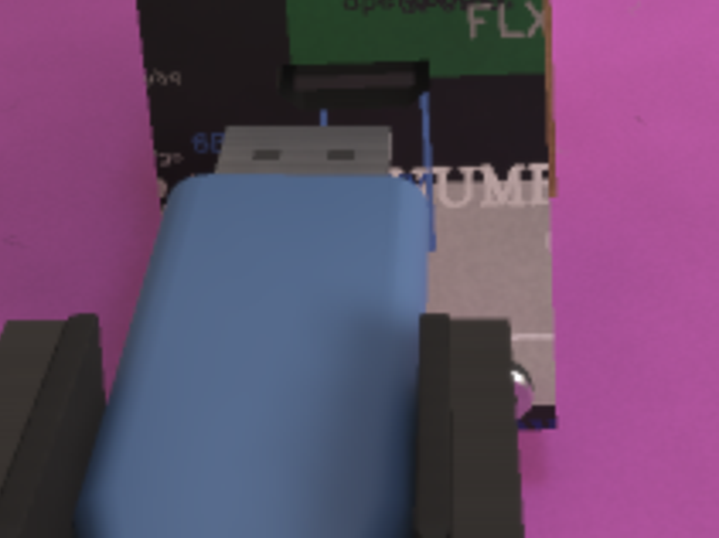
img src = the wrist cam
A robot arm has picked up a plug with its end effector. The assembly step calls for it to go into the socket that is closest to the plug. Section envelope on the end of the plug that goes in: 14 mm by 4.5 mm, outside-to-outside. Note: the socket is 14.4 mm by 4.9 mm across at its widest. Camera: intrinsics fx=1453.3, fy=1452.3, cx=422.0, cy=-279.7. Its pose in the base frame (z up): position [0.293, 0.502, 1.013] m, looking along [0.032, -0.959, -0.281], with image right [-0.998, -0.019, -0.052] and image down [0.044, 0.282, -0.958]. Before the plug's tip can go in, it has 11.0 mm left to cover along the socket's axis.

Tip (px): x=310, y=146
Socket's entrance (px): x=353, y=86
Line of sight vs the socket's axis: 31 degrees
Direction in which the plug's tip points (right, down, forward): [0.03, -0.33, 0.94]
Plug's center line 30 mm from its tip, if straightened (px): x=268, y=402
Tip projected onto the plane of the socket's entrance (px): x=321, y=79
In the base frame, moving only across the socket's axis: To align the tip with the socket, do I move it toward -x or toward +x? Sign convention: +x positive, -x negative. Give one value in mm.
-3.0
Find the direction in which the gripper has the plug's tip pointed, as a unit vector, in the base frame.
[-0.01, -1.00, 0.05]
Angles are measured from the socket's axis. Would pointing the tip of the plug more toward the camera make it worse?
Yes
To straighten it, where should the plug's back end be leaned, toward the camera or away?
It should be leaned toward the camera.
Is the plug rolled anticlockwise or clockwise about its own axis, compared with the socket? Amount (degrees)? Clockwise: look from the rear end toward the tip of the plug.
Clockwise, 2 degrees
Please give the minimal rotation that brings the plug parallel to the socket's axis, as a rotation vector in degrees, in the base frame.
[3, 0, 1]
